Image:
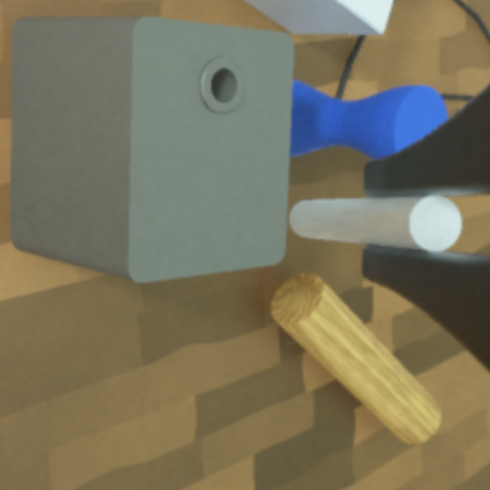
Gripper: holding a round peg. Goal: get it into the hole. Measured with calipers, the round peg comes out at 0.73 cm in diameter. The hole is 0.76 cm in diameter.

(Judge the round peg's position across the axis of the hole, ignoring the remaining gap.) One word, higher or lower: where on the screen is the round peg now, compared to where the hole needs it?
lower

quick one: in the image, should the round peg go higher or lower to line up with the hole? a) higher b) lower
a

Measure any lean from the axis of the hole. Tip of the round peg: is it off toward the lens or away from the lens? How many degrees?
Away from the lens, 32.5°

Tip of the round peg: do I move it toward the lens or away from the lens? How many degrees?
Toward the lens, 32.5°

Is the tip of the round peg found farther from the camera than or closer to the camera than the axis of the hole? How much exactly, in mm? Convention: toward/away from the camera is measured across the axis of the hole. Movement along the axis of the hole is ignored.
closer, 3 mm

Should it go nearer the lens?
No

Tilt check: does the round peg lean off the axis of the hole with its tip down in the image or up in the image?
down

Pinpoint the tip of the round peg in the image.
(307, 218)

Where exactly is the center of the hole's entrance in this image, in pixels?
(224, 85)

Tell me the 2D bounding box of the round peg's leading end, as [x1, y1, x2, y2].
[289, 200, 325, 237]

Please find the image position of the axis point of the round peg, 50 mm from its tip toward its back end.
(388, 221)

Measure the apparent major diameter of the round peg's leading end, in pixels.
37 px

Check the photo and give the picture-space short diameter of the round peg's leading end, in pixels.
36 px

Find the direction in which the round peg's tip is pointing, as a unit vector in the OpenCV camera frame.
[-0.33, -0.02, 0.94]

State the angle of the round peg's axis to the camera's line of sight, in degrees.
14.1°

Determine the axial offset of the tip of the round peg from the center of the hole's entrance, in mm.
32 mm

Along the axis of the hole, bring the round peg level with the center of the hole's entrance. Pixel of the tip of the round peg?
(201, 200)

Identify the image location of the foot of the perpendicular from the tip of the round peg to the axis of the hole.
(331, 92)
